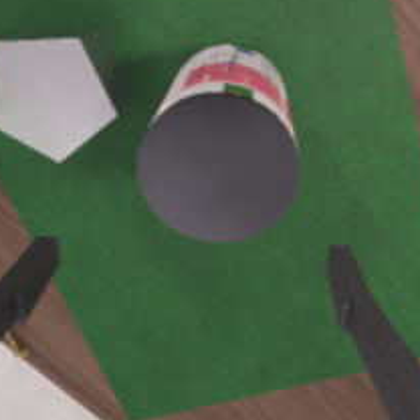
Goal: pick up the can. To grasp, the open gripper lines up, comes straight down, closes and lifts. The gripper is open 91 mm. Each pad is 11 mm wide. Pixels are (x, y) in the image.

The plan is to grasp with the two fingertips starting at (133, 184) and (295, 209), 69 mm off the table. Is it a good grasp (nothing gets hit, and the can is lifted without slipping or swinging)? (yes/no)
no
